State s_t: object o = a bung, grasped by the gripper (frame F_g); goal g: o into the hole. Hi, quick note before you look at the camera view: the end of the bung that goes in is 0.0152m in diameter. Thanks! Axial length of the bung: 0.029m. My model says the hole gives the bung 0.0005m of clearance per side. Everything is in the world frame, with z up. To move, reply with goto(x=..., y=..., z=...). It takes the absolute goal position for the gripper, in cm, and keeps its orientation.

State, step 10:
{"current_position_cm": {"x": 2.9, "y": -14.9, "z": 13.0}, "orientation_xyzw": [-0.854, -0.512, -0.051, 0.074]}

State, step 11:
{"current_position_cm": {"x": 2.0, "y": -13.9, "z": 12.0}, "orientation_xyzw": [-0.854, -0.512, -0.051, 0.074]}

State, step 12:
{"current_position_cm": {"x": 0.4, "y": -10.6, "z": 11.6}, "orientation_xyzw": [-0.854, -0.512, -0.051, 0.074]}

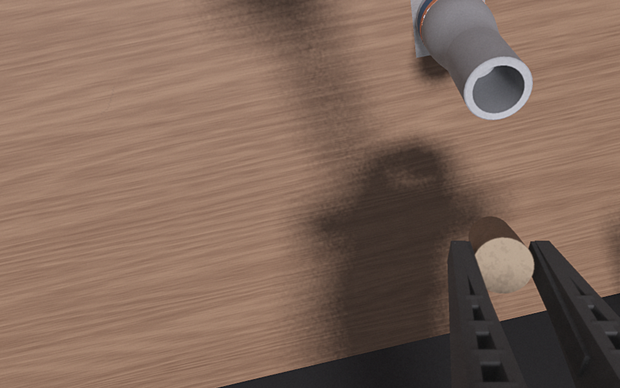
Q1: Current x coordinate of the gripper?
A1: 0.4
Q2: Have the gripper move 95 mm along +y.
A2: goto(x=0.4, y=-1.1, z=11.6)
